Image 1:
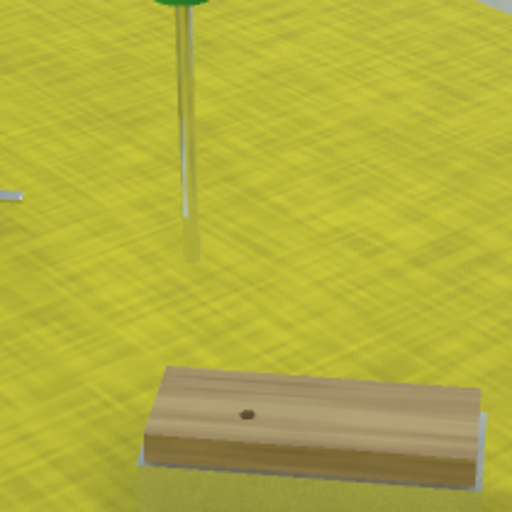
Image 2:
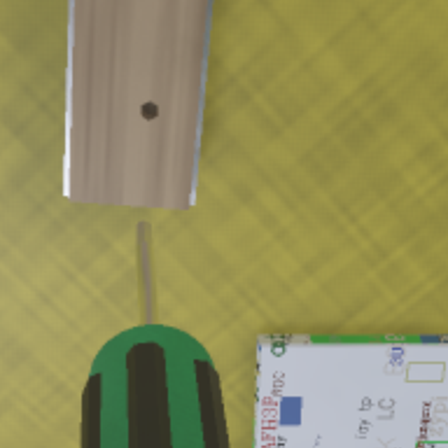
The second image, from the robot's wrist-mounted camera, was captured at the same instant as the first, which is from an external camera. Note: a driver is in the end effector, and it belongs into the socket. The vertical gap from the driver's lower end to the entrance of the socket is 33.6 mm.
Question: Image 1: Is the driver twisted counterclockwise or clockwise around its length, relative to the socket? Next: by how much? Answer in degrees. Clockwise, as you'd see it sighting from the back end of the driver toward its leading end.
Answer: Unclear from this view: somewhere between 21° clockwise and 14° counterclockwise. A closer look or another angle would help.
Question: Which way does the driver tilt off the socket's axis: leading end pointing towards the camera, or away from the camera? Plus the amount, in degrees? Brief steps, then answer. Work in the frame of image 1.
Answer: If it were straight, the driver would be seen about 60° from end-on
It's seen about 58° from end-on
Its back end leans 60 - 58 = 2° towards the camera, so its leading end points away from the camera
So: 2° away
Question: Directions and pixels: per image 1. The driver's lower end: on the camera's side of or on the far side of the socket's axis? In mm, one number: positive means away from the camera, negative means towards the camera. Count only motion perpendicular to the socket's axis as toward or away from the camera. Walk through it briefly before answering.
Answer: Image 1: leading end at (191, 260), socket at (247, 414)
Image 2: leading end at (143, 227), socket at (149, 111)
Let g be the gap along the axis, d the offset away from image 1's camera, and s the offset to the right in image 1
s ≈ -10.1 mm
In image 1 it looks 28.6 mm out along the axis: 0.82 g + 0.57 d + 0.01 s = 28.6
In image 2 it looks -0.3 mm across the axis (right is positive): -0.99 d - 0.14 s = -0.3
Solving: g = 33.8 mm, d = 1.7 mm
So: 1.7
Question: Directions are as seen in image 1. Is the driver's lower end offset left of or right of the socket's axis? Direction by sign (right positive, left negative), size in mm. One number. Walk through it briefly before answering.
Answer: Leading end at (191, 260), socket at (247, 414)
Gap along the axis ≈ 33.6 mm
Pushed straight in, it lands at (195, 410)
Its miss has a component of 51.8 px left
Scale that way ≈ 5.15 px/mm
Offset = 51.8 / 5.15 = 10.1 mm
So: -10.1
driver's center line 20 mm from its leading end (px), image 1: (188, 165)
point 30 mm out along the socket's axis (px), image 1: (246, 281)
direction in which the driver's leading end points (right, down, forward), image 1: [0.00, 0.84, 0.54]
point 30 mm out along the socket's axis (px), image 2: (147, 162)
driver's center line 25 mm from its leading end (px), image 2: (147, 287)
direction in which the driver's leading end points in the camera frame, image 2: [-0.04, -0.58, 0.82]
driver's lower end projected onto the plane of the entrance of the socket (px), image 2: (146, 164)
